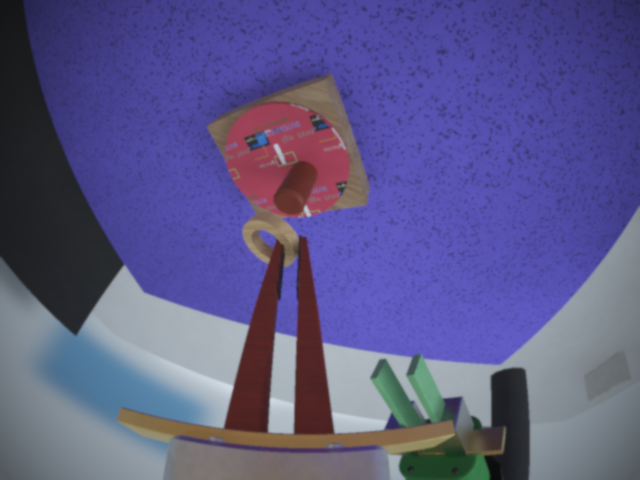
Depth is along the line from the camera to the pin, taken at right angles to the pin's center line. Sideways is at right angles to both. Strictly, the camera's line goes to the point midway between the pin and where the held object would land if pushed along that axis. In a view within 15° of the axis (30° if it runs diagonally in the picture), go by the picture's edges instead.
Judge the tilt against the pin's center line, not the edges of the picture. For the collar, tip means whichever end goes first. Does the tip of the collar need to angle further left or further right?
Further left
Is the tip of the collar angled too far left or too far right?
Too far right
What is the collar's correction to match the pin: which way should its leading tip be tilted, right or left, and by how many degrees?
Left, 11 degrees
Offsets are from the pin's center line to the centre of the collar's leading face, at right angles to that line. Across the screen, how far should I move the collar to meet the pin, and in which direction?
1.6 mm to the left
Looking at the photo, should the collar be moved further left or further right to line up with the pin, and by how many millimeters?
Further left, 1.6 mm
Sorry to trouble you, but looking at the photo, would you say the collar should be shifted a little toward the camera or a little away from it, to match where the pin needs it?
toward
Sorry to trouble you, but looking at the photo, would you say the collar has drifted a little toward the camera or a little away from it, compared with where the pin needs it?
away
